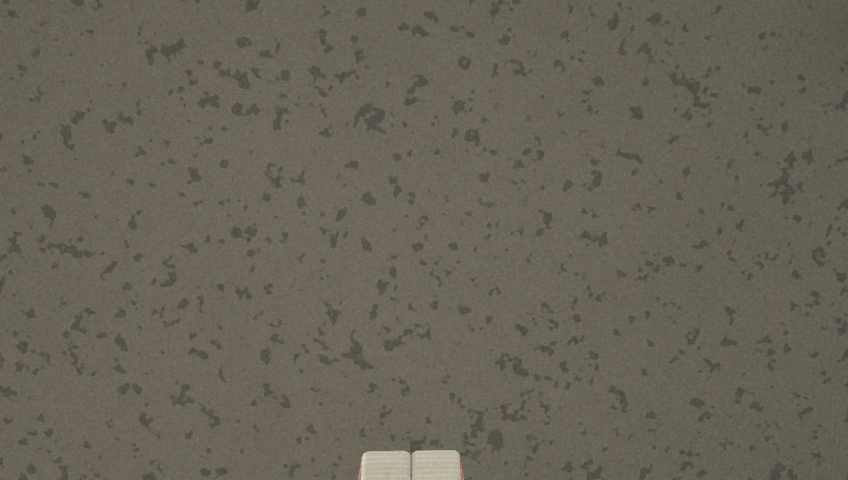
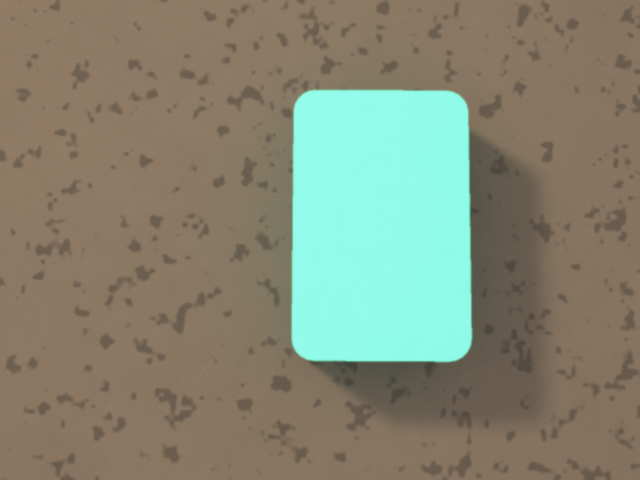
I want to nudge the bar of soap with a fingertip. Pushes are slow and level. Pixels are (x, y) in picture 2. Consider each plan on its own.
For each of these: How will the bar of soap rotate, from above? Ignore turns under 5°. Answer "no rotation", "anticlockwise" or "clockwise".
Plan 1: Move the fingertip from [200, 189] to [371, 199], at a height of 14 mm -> clockwise
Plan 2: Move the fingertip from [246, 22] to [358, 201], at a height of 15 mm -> no rotation
